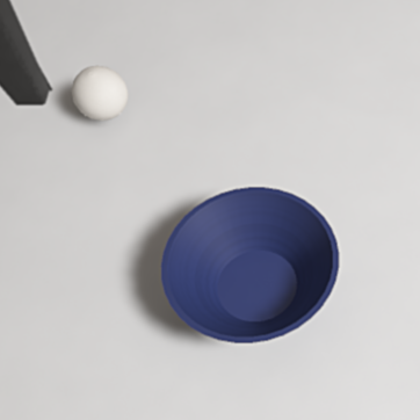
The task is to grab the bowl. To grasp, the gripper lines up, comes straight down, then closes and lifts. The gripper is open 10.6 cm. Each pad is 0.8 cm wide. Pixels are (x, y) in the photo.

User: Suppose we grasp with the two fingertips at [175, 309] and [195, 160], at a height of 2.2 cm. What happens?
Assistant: A finger hits the bowl on the way in.
